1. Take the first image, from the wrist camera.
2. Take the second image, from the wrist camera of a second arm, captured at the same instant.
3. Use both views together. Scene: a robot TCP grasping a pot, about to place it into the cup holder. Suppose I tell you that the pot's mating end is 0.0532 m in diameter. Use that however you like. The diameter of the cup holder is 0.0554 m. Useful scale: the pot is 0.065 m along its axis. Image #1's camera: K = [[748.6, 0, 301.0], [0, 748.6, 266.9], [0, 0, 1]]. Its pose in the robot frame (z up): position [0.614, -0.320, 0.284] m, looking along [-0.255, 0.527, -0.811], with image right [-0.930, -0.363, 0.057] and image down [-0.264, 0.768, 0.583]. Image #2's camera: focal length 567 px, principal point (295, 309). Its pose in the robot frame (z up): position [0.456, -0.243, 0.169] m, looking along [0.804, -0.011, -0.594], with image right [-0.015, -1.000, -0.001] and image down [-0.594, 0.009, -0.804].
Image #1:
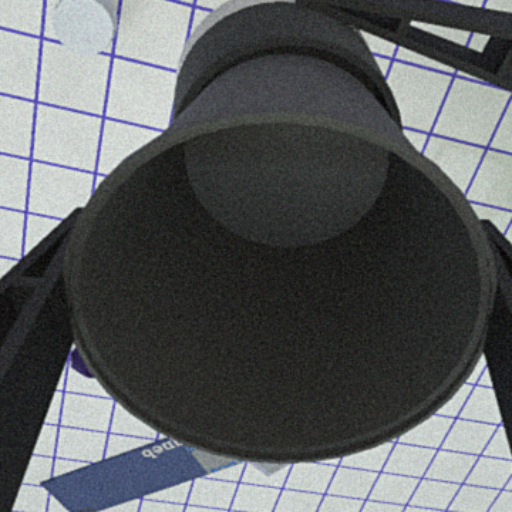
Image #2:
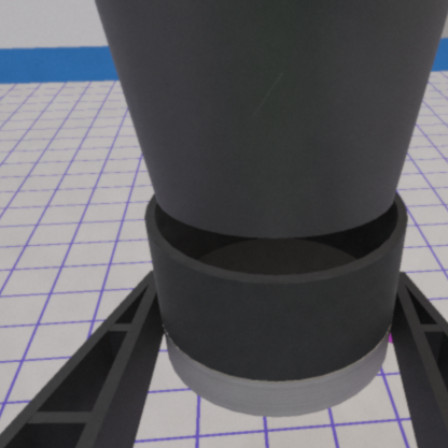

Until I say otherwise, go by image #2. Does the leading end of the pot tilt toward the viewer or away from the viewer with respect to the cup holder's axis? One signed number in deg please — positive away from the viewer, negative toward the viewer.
-7
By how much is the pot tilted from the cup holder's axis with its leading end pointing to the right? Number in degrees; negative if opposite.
0
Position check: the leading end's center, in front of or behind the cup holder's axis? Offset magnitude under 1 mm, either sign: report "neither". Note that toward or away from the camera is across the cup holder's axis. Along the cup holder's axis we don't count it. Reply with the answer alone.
neither
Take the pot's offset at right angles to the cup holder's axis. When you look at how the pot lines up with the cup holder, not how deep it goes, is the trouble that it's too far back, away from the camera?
Yes
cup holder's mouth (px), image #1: (288, 151)
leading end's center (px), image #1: (287, 158)
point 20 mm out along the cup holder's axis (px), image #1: (296, 190)
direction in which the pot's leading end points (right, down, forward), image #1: [0.00, -0.55, 0.83]
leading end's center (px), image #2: (275, 187)
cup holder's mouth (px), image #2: (277, 205)
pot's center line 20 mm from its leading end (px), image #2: (275, 95)
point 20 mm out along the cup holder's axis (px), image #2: (276, 119)
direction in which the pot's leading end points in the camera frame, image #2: [-0.01, 0.84, 0.54]
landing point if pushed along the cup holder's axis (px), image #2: (276, 203)
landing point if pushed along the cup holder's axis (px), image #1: (285, 151)
